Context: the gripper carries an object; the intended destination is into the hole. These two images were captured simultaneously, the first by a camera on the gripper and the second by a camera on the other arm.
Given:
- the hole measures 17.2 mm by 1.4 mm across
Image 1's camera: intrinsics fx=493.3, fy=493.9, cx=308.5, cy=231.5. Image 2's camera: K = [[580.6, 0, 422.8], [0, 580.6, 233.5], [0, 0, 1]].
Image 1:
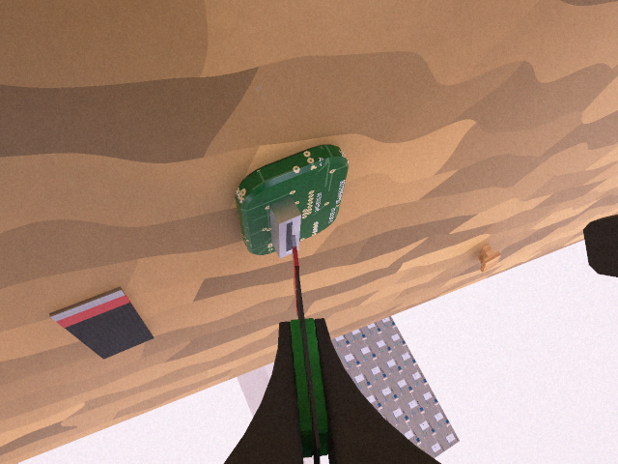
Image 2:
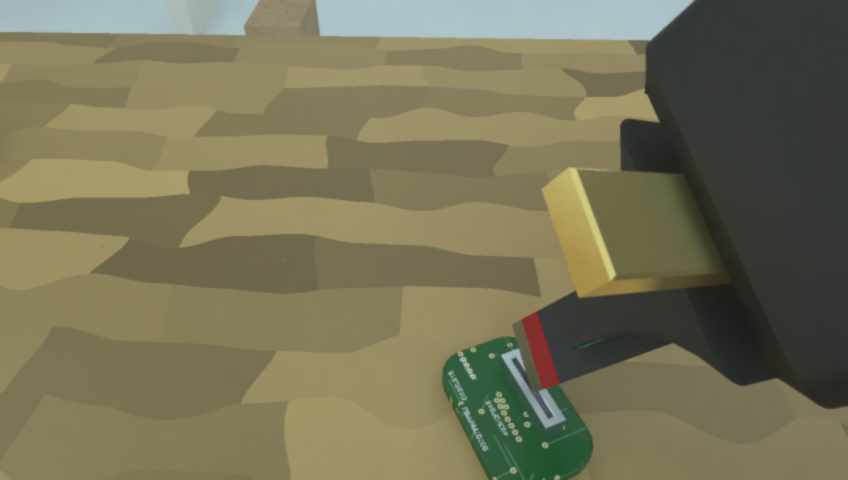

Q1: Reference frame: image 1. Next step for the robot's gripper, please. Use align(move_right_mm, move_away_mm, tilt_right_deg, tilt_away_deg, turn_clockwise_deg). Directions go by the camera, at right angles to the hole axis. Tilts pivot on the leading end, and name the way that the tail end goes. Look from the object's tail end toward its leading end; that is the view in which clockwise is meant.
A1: align(1.4, -5.4, 14, 29, -4)
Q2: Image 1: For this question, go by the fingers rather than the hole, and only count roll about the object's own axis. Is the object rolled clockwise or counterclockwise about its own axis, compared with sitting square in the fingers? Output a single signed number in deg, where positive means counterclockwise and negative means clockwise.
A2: 0
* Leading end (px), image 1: (294, 260)
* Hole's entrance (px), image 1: (289, 238)
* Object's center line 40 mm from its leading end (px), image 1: (312, 415)
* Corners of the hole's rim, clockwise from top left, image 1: (287, 224), (293, 221), (291, 250), (286, 253)
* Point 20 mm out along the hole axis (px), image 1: (327, 314)
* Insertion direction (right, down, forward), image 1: [-0.43, -0.83, 0.34]
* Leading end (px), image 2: (523, 357)
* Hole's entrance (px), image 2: (531, 385)
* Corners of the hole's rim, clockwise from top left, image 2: (511, 358), (516, 356), (554, 415), (548, 417)
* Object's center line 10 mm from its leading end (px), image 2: (549, 346)
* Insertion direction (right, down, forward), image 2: [0.00, 0.73, 0.69]
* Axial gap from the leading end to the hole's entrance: 4 mm
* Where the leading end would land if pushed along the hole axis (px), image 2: (521, 366)
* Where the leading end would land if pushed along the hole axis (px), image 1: (288, 247)
